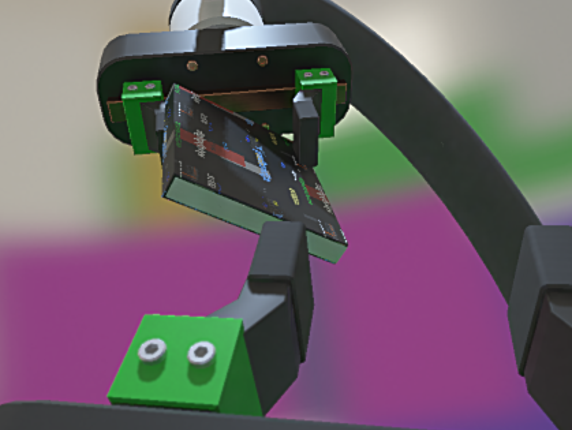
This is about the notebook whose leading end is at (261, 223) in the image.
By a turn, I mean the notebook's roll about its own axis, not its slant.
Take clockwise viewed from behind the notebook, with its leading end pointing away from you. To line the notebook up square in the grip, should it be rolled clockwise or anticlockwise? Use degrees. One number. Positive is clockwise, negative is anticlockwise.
31.6
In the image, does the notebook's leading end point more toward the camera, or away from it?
toward
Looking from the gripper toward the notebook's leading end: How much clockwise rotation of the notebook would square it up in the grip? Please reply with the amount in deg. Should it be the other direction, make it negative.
31.6
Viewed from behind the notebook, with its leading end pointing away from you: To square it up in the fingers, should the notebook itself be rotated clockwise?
yes
